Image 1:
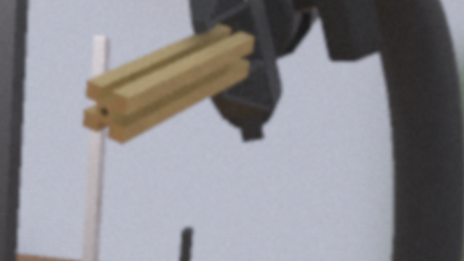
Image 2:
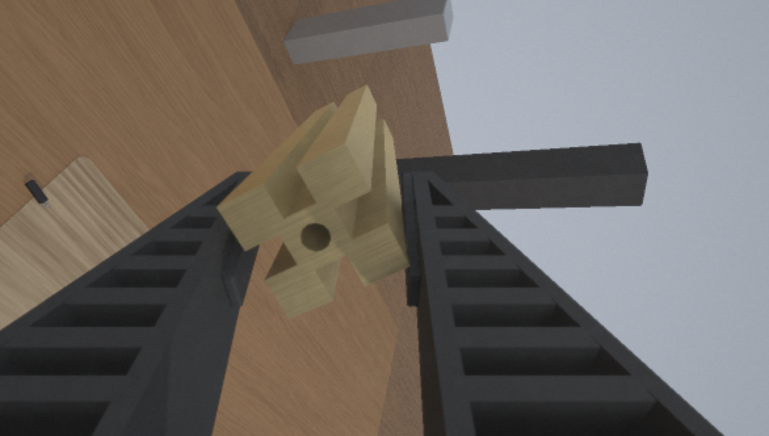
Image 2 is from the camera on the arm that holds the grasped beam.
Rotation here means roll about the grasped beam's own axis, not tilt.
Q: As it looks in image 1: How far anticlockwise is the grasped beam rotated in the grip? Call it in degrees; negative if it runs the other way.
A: -26.4
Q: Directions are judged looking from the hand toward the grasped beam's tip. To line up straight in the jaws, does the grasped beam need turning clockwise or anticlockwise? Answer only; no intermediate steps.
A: Clockwise
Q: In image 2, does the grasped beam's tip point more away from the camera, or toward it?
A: Away
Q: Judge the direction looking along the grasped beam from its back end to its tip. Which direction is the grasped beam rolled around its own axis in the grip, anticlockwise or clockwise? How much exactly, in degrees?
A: 26.4 degrees anticlockwise
